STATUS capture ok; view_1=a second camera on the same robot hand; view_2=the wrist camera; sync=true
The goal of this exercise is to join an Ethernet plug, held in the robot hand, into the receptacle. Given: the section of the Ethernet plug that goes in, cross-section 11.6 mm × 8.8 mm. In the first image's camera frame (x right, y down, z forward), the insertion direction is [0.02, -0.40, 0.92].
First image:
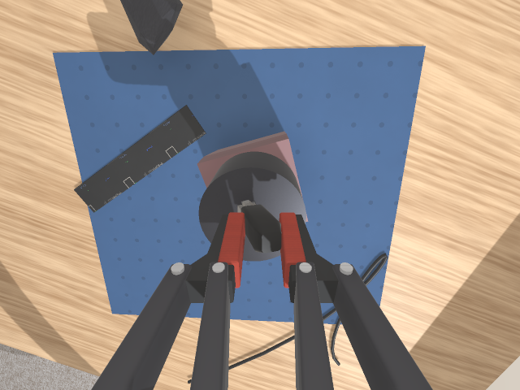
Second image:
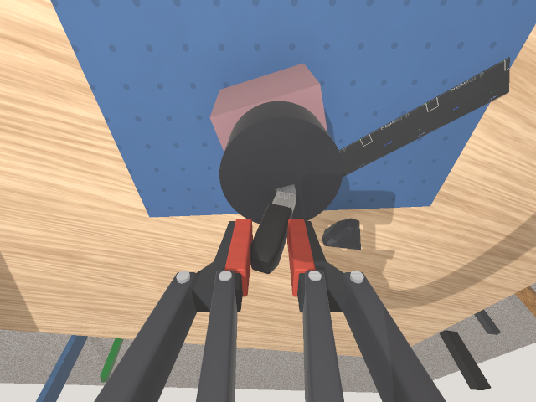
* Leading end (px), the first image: [246, 208]
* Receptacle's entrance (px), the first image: [247, 208]
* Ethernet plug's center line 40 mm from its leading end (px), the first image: [265, 234]
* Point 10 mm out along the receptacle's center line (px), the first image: [246, 215]
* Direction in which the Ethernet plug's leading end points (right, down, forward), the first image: [-0.29, -0.22, 0.93]
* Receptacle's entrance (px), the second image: [285, 191]
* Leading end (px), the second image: [286, 196]
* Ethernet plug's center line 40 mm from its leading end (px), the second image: [266, 250]
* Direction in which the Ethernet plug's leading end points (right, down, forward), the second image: [0.29, -0.64, 0.71]
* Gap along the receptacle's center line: 3.8 mm
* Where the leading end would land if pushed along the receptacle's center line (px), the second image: [286, 193]
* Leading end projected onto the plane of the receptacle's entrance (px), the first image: [246, 206]
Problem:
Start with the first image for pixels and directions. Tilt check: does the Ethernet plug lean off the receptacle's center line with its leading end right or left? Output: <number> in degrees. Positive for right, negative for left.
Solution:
-16
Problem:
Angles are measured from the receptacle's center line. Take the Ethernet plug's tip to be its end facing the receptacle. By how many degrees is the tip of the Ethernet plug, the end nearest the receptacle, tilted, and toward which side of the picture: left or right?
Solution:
16° to the left
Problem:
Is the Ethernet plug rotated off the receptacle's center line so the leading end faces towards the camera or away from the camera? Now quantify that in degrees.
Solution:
Away, 13°
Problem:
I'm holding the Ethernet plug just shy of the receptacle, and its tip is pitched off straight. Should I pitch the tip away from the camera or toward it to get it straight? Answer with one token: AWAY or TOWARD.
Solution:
TOWARD
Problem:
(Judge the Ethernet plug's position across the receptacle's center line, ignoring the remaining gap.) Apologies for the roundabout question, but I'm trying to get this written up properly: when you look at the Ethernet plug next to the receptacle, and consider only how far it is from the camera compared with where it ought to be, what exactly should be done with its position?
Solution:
Move it farther from the camera
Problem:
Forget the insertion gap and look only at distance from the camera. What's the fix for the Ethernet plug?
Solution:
Move it away from the camera.
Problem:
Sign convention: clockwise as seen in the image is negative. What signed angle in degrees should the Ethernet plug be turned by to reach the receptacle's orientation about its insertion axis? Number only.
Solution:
16
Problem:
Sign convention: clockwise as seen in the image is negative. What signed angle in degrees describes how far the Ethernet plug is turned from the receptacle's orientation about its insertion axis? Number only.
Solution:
-16
